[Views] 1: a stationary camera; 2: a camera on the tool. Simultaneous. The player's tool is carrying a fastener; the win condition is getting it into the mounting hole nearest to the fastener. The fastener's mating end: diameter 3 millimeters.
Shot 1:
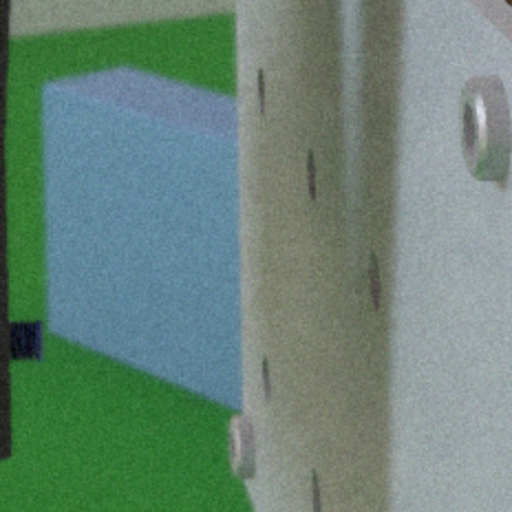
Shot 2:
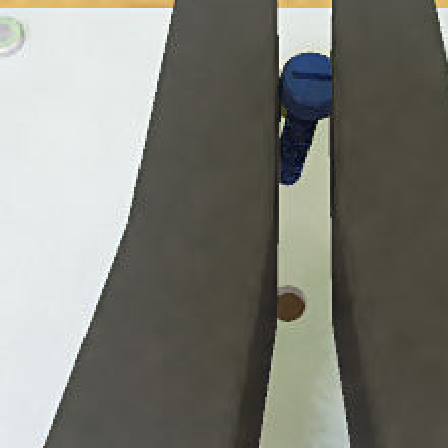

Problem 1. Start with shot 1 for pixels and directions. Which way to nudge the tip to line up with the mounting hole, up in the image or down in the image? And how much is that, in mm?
Up, 3 mm
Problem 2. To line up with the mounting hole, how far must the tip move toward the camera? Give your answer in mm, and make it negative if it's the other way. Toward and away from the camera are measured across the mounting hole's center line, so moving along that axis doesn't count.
1
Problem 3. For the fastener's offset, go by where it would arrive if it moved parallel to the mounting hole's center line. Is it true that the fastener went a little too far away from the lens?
Yes
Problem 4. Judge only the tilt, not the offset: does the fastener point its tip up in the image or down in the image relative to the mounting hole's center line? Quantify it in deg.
Down, 2°
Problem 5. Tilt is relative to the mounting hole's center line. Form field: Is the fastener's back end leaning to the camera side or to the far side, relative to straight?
The back end leans 9° to the far side.
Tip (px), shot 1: [41, 340]
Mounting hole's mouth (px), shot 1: [374, 279]
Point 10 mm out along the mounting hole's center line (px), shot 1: [231, 287]
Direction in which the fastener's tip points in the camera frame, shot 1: [1.00, -0.03, -0.06]
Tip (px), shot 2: [286, 173]
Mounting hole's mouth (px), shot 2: [287, 303]
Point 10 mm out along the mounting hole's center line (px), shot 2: [286, 263]
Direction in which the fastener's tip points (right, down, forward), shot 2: [-0.16, 0.65, 0.74]
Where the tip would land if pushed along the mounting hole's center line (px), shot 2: [288, 277]
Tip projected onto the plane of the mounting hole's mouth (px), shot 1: [374, 321]
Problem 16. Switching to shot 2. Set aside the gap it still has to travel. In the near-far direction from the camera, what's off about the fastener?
It's too far from the camera.
